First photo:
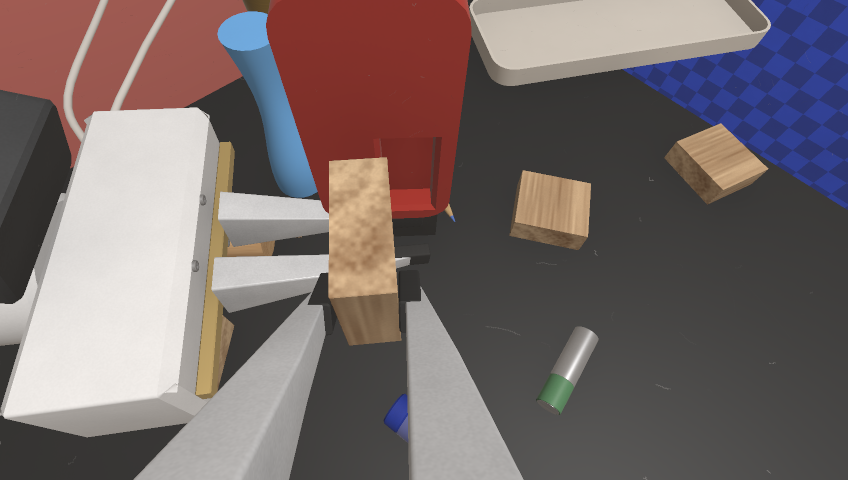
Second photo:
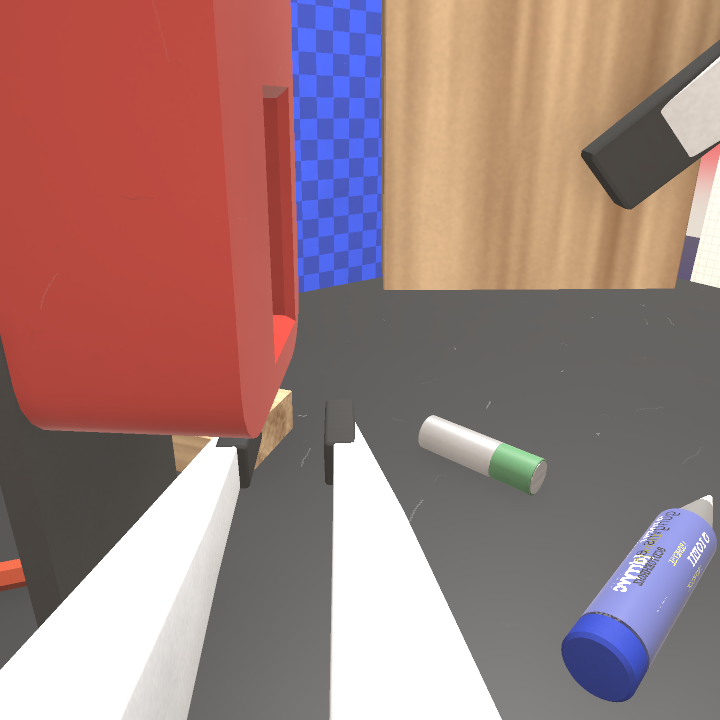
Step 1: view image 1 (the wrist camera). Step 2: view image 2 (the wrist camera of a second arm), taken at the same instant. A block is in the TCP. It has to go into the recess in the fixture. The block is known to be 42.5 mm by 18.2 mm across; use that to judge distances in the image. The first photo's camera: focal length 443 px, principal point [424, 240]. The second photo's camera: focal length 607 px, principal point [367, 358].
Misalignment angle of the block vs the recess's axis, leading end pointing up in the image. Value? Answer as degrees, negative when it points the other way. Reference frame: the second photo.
-2

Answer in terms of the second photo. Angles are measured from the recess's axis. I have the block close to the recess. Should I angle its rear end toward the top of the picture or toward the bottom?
Bottom

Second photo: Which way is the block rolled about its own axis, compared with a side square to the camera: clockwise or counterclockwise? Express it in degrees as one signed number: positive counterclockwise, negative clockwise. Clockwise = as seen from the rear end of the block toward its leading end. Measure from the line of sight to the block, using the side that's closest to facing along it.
+4

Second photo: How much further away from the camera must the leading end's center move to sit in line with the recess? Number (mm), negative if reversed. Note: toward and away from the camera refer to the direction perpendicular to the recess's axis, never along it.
+18.3

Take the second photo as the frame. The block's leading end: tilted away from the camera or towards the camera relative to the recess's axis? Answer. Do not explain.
Towards

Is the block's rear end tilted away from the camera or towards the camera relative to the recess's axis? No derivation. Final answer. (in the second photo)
Away
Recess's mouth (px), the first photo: [408, 178]
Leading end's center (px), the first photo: [364, 197]
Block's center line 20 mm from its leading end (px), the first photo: [366, 246]
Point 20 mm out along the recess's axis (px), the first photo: [410, 220]
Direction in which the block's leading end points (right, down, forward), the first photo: [-0.10, -0.86, 0.50]
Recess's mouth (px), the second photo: [281, 224]
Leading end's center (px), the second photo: [382, 145]
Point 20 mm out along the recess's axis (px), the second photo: [383, 226]
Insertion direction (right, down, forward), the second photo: [-1.00, -0.04, 0.04]
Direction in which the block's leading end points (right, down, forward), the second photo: [-1.00, 0.01, 0.00]
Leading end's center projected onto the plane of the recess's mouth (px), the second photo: [260, 142]
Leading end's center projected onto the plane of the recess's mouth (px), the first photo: [365, 154]
